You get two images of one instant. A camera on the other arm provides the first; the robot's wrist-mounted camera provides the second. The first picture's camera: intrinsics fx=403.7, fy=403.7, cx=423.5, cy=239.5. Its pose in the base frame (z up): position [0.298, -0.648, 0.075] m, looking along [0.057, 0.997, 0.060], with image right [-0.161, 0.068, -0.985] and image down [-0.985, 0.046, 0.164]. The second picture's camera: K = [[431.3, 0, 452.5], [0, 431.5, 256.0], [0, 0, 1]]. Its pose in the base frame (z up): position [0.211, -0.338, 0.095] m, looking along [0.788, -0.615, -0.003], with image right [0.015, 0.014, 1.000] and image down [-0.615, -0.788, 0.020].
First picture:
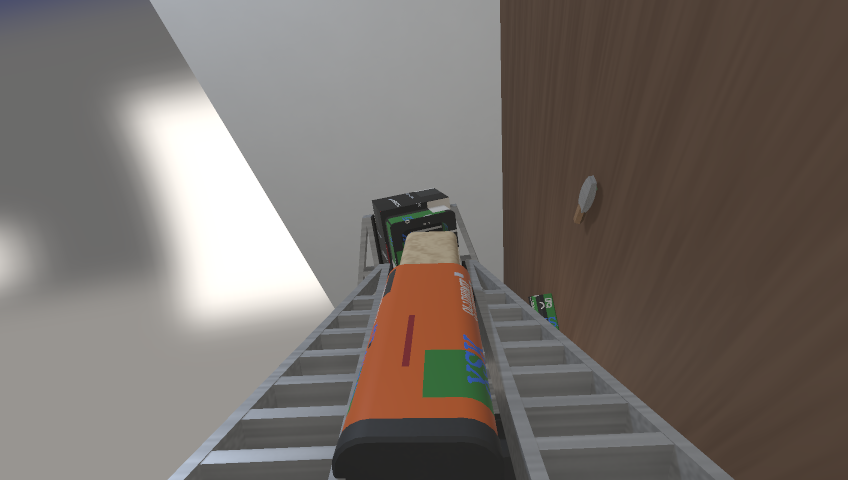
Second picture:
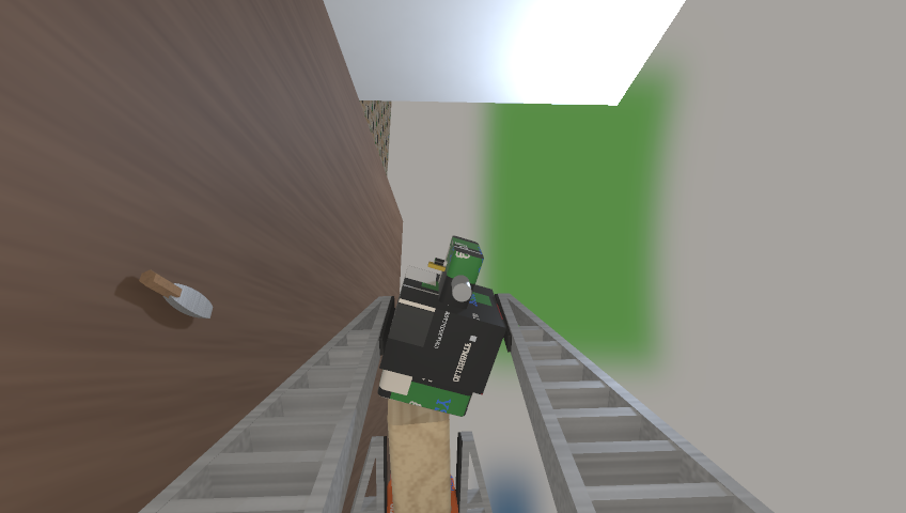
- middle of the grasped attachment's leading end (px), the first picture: (427, 248)
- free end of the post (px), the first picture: (431, 255)
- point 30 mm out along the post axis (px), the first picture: (433, 233)
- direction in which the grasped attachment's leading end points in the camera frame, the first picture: [0.28, 0.30, -0.91]
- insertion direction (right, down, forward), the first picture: [-0.04, 0.32, -0.95]
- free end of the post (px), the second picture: (417, 404)
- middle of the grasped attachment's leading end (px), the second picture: (423, 382)
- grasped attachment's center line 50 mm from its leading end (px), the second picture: (465, 251)
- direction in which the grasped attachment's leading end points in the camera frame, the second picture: [-0.29, 0.93, 0.23]
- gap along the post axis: 9 mm
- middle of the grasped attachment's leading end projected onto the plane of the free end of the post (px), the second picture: (423, 403)
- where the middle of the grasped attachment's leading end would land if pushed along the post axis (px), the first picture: (426, 255)
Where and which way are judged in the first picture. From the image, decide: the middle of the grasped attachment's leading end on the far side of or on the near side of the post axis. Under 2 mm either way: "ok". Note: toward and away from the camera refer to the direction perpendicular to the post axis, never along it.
ok
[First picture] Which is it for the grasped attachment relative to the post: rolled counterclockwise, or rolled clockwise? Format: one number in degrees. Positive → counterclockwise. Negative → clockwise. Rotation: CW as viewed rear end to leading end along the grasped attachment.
-5
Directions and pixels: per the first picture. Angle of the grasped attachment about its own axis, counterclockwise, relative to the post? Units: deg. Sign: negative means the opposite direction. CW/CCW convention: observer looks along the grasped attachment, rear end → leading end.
-5
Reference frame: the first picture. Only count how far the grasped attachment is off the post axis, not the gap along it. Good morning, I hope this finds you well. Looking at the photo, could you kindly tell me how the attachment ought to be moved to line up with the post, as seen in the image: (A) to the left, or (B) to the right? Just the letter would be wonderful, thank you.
B
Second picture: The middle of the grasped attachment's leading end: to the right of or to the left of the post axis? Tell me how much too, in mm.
right, 2 mm
